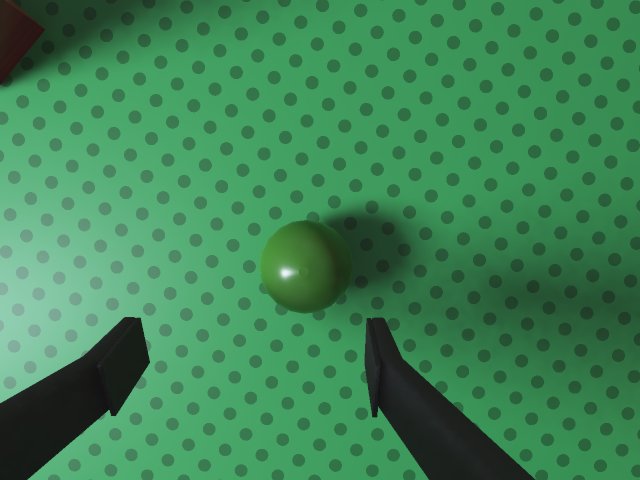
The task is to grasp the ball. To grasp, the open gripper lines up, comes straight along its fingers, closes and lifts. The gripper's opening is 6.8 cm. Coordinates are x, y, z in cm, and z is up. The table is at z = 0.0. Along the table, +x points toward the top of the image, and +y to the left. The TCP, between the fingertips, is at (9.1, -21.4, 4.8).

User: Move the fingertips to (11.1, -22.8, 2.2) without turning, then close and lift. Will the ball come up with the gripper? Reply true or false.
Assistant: true
